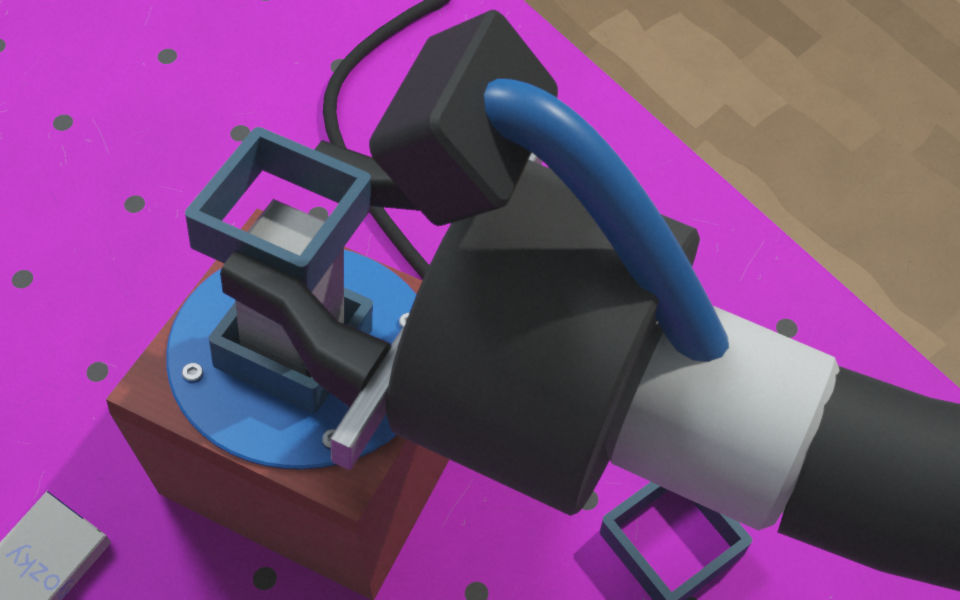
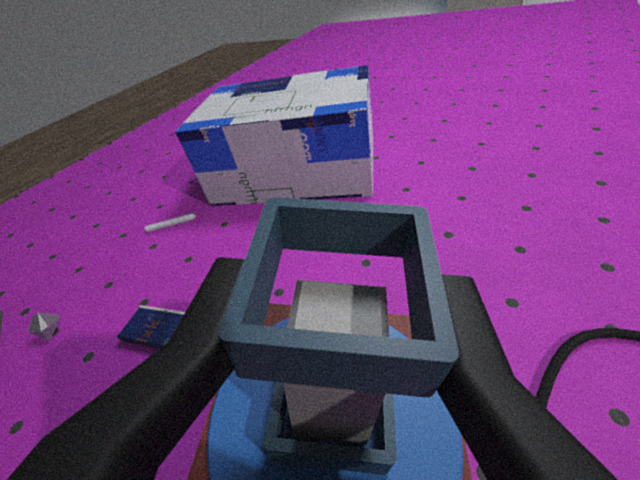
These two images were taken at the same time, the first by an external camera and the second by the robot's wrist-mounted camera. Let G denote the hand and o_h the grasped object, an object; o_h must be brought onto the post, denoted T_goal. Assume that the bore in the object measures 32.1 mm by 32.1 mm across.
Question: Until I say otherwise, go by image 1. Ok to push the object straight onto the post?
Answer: Yes. It's lined up and straight, so push it straight on.
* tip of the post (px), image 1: (287, 237)
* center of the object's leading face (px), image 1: (281, 227)
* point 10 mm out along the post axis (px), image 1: (285, 215)
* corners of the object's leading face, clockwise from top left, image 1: (259, 159), (372, 208), (305, 301), (187, 247)
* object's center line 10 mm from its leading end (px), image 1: (280, 205)
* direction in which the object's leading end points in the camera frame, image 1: [-0.08, 0.59, 0.80]
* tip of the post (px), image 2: (338, 317)
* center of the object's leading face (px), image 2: (338, 303)
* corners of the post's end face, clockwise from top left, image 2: (302, 281), (380, 287), (383, 363), (289, 354)
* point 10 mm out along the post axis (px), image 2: (340, 292)
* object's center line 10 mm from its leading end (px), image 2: (340, 276)
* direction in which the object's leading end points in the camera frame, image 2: [0.00, 0.72, 0.70]
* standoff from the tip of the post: 3.7 mm
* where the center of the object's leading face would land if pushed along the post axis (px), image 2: (337, 312)
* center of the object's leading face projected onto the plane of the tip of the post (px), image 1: (281, 235)
